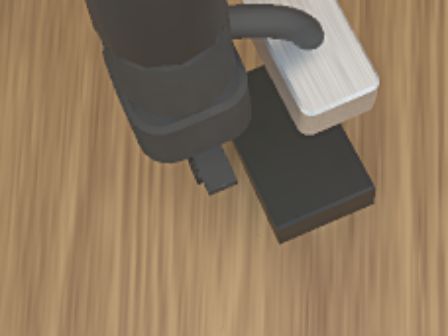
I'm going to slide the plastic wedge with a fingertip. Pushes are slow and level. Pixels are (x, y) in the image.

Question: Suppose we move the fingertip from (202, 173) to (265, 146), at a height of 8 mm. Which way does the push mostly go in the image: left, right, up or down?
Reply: right

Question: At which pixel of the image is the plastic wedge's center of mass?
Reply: (299, 161)

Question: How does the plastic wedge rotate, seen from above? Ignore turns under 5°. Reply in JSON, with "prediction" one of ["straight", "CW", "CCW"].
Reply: {"prediction": "CW"}
